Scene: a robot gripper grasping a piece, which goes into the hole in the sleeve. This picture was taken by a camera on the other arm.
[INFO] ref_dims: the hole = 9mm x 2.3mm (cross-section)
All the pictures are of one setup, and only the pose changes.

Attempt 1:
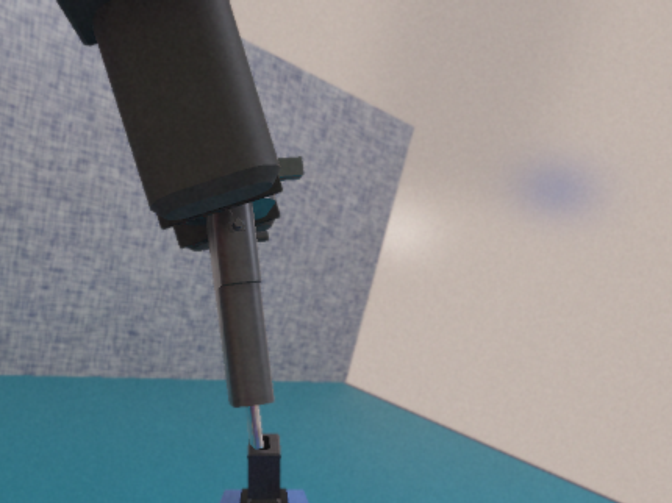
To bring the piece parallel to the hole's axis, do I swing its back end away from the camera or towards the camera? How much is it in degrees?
towards, 9°

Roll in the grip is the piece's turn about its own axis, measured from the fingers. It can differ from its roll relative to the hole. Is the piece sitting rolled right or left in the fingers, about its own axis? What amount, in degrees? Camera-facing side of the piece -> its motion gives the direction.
right, 10°

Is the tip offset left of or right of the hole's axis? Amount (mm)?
left, 1.5 mm

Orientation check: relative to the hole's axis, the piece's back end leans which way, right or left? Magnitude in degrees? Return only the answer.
left, 7°

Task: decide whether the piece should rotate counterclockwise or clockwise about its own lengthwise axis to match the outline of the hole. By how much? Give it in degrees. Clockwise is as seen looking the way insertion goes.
clockwise, 10°

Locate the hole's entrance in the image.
(264, 442)

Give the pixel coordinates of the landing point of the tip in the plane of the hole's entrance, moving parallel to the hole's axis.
(256, 449)

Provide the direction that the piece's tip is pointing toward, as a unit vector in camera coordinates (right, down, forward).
[0.12, 0.99, 0.05]

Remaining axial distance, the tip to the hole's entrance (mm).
0.9 mm

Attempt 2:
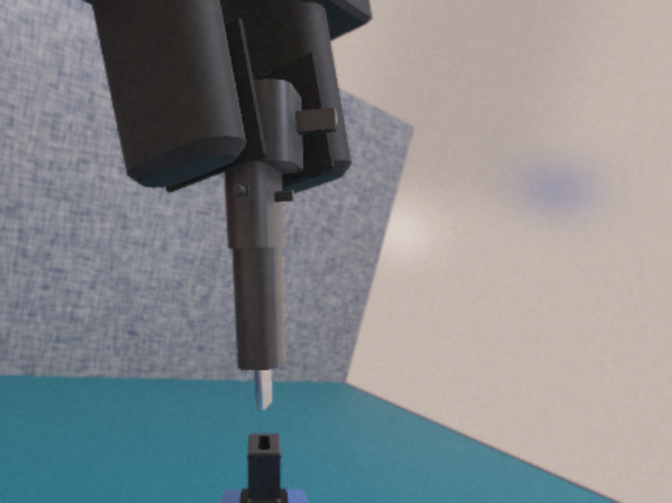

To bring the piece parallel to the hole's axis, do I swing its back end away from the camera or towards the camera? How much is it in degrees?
towards, 1°

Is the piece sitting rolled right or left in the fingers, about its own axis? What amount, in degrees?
right, 22°

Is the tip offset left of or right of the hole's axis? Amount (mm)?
0.0 mm

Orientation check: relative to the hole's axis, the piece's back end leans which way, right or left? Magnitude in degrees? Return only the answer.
left, 2°

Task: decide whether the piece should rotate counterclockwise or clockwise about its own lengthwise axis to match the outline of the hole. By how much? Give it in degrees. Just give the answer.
counterclockwise, 13°

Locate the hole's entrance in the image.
(264, 442)

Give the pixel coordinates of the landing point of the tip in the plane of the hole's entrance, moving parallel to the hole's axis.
(264, 442)

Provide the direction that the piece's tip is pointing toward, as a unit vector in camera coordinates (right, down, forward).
[0.04, 0.98, 0.20]

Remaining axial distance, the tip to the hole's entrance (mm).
7.6 mm

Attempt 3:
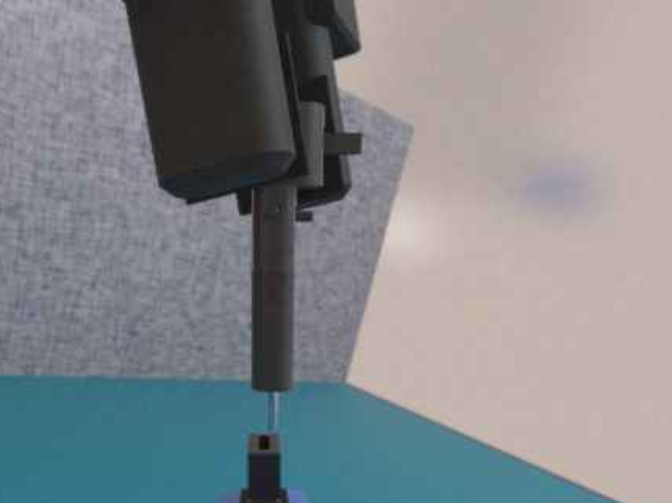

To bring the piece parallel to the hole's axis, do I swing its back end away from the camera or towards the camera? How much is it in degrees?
away, 3°

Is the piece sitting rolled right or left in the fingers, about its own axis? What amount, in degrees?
right, 21°

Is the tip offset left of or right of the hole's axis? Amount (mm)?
right, 1.6 mm

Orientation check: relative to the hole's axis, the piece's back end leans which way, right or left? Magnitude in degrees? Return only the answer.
0°

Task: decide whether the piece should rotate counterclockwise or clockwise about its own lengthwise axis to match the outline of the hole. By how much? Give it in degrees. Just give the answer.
counterclockwise, 1°

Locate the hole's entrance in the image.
(264, 442)

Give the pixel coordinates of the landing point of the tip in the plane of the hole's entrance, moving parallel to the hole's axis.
(272, 443)

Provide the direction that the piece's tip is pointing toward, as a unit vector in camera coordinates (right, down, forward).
[0.00, 0.97, 0.25]

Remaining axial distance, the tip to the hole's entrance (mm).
4.2 mm

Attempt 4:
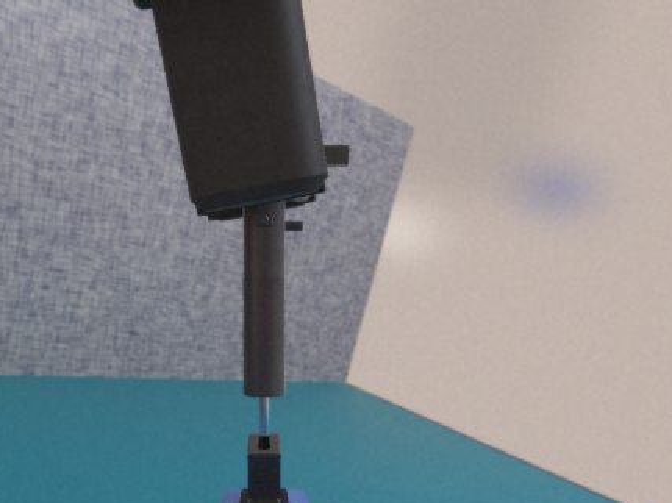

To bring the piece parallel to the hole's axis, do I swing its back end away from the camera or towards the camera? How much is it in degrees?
0°

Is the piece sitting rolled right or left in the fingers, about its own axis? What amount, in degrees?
0°

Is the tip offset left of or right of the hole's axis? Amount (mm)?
0.0 mm

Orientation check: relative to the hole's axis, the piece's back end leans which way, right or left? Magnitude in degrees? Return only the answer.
0°

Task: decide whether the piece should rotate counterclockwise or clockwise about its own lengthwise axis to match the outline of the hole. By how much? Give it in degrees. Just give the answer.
0°

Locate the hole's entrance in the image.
(264, 442)

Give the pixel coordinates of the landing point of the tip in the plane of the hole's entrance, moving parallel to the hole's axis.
(264, 442)

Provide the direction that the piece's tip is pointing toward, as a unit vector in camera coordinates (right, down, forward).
[0.00, 0.98, 0.21]

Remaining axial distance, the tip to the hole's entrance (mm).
2.6 mm

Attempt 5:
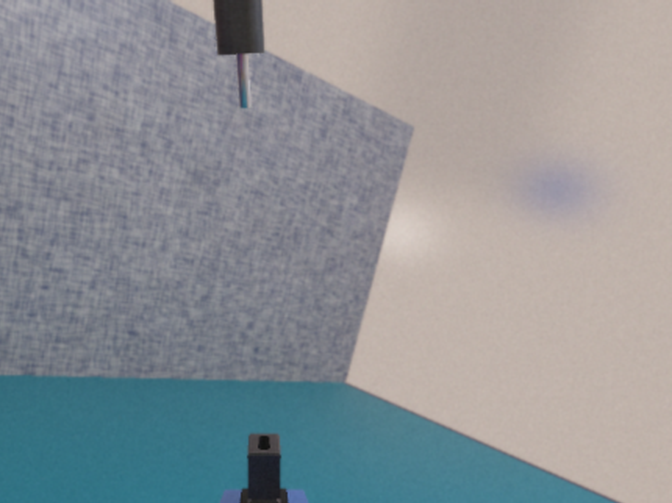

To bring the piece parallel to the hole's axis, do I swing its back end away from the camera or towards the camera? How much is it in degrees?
away, 16°

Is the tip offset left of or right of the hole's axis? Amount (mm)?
left, 3.3 mm

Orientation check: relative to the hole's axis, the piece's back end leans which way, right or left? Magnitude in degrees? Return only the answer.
left, 4°

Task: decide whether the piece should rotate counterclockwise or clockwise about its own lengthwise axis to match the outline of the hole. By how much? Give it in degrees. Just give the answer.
counterclockwise, 1°

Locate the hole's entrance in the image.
(264, 442)

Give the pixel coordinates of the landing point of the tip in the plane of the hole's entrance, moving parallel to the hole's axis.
(247, 442)

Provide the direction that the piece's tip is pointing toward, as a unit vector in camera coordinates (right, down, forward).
[0.06, 0.88, 0.46]

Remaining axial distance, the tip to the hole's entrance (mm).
62.6 mm

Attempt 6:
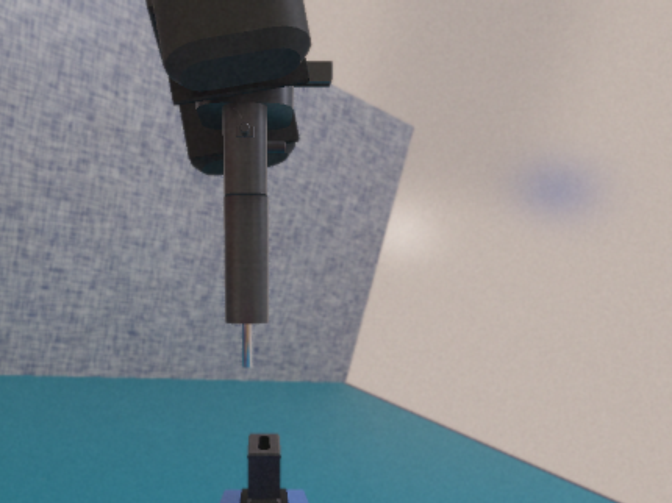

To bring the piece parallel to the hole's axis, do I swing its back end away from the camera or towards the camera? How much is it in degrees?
towards, 2°

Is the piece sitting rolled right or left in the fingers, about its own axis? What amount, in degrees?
0°

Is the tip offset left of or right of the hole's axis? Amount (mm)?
left, 3.2 mm

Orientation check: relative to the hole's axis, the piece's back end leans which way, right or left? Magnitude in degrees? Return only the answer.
0°

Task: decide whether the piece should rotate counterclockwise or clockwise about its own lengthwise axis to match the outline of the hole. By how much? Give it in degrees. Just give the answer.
clockwise, 1°

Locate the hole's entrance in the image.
(264, 442)

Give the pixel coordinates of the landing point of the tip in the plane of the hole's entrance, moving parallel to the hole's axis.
(247, 446)

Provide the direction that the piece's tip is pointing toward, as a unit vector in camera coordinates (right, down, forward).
[0.00, 0.99, 0.16]

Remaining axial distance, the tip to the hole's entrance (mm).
16.3 mm

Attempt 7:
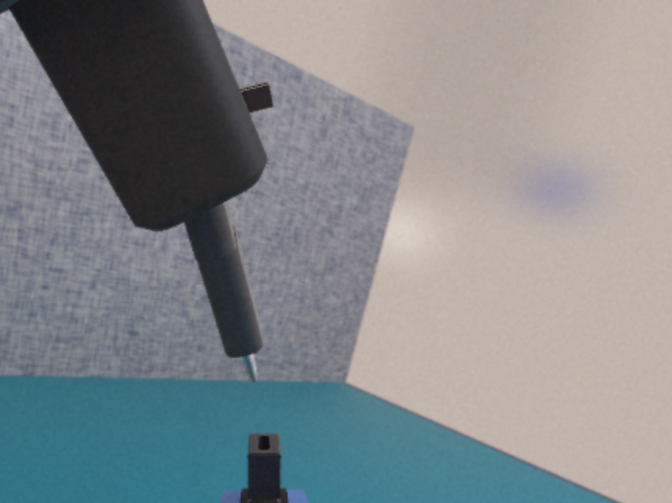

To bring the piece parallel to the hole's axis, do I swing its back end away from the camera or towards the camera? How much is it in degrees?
away, 23°

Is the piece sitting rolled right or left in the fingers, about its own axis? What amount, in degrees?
left, 7°

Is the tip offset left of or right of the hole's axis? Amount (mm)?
left, 2.3 mm

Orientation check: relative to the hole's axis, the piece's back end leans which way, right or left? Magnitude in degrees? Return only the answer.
left, 13°

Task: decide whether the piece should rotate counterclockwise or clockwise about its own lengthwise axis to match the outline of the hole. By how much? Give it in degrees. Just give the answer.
clockwise, 2°

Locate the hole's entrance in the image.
(264, 442)

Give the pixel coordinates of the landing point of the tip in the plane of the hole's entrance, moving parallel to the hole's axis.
(252, 428)

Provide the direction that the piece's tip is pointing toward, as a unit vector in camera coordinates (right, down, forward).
[0.22, 0.80, 0.56]

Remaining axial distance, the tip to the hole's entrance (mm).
12.4 mm

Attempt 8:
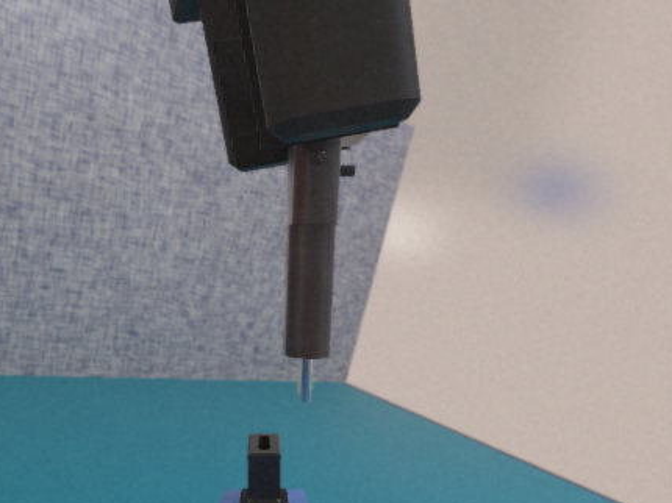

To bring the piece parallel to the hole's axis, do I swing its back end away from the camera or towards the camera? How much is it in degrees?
away, 1°

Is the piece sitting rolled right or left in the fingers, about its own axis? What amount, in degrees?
left, 11°

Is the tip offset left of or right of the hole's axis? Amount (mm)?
right, 7.6 mm

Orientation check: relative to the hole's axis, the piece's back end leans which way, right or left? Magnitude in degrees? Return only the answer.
right, 1°

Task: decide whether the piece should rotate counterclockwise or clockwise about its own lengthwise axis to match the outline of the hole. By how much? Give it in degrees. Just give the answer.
clockwise, 2°

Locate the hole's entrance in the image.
(264, 442)

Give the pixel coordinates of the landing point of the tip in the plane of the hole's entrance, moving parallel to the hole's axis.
(303, 456)

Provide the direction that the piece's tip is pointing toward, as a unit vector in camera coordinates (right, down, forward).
[-0.02, 0.98, 0.22]

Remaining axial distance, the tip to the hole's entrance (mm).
11.5 mm
